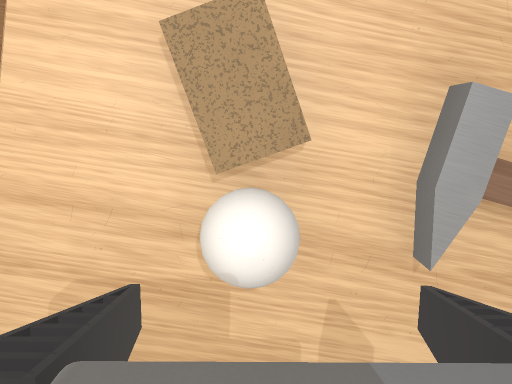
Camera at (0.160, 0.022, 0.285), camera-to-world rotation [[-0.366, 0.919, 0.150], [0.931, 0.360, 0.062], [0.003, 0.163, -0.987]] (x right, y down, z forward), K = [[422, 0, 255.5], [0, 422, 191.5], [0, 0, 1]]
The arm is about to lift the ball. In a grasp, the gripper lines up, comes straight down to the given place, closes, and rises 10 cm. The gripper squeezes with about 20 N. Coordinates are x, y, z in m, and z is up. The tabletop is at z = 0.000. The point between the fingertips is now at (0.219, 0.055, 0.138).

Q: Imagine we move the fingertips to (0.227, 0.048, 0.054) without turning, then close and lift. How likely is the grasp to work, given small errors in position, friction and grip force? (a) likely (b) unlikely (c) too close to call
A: b

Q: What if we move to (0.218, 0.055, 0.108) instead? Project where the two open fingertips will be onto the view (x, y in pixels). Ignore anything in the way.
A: (160, 272) and (394, 274)

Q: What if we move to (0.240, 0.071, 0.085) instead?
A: (185, 306) and (389, 307)

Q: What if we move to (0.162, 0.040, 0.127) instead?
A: (160, 143) and (435, 145)

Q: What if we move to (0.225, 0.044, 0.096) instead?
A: (137, 269) and (357, 271)
